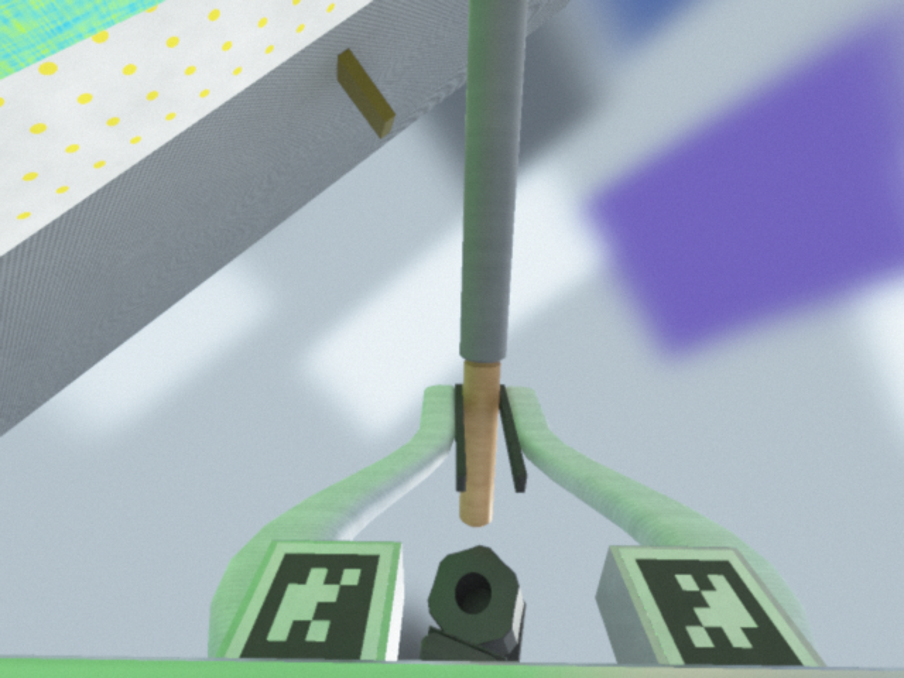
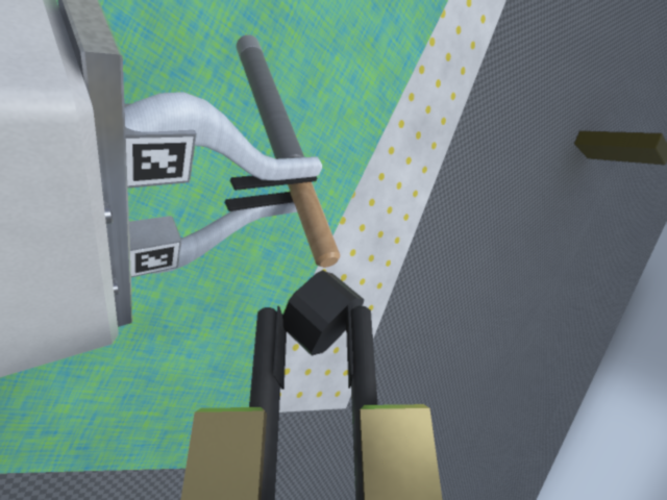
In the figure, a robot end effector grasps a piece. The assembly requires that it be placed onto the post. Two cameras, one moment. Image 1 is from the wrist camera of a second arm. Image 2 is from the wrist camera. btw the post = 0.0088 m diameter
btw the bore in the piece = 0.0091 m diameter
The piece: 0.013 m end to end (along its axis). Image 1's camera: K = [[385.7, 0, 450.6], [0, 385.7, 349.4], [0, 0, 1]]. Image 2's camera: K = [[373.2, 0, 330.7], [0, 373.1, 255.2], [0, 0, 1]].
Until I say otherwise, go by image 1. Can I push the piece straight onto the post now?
Not yet. Tilt the piece's back end 10° to the left and 27° nearer to the camera, pivoting on its leading end. Move the piece 11.7 mm further from the camera. Then guide it straight on.
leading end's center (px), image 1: [472, 592]
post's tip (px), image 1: [475, 519]
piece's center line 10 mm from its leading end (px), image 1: [479, 606]
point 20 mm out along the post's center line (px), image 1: [472, 581]
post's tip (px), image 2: [329, 262]
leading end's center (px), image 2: [306, 298]
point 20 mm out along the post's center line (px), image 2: [349, 316]
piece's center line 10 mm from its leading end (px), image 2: [330, 319]
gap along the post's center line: 11.5 mm
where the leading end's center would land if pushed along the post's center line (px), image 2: [296, 266]
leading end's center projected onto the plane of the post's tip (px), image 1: [474, 553]

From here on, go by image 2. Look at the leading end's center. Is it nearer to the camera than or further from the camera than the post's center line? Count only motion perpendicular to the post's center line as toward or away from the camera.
nearer
